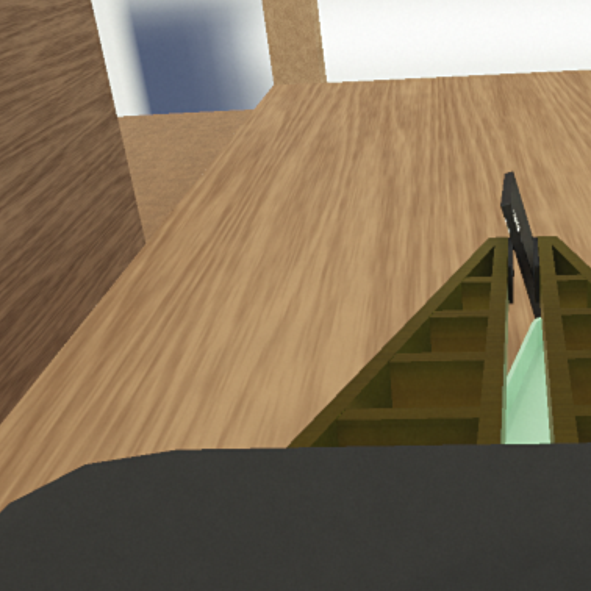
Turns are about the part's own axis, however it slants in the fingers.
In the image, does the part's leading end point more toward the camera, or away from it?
Away

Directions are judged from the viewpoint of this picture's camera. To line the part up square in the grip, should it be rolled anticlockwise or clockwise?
Clockwise

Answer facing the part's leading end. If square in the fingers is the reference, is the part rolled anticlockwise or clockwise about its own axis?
Clockwise

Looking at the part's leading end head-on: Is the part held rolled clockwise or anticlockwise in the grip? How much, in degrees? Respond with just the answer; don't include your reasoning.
Clockwise, 15°
